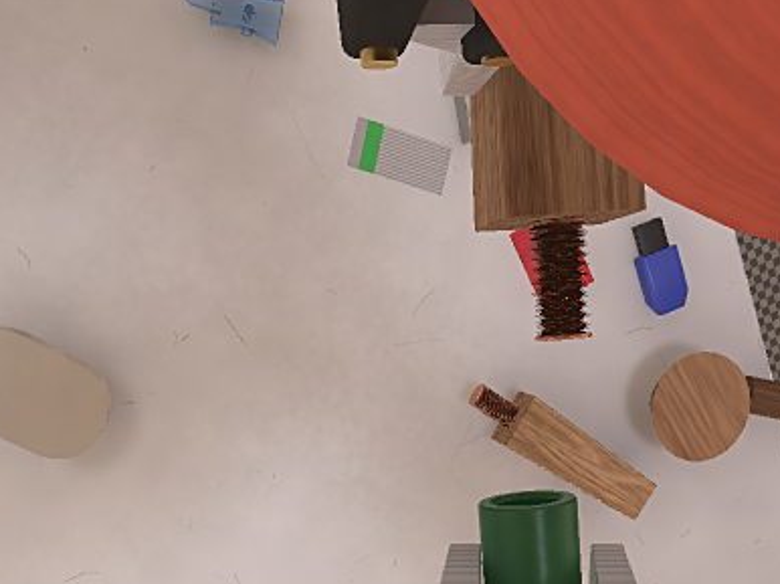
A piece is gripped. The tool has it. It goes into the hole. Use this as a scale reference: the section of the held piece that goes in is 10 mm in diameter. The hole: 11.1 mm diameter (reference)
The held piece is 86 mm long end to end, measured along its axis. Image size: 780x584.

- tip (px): (563, 339)
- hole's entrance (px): (527, 499)
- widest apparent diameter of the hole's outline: 65 px
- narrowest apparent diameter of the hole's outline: 12 px
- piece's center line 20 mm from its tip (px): (556, 210)
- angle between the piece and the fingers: 90°
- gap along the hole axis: 25.7 mm
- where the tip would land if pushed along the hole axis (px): (572, 492)
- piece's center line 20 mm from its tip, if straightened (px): (556, 210)
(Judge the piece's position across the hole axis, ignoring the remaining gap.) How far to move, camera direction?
3.8 mm toward the camera.
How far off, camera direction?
3.8 mm too far from the camera.
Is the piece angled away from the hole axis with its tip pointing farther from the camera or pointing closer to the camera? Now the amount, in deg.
0°
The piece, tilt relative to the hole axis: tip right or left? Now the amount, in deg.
0°
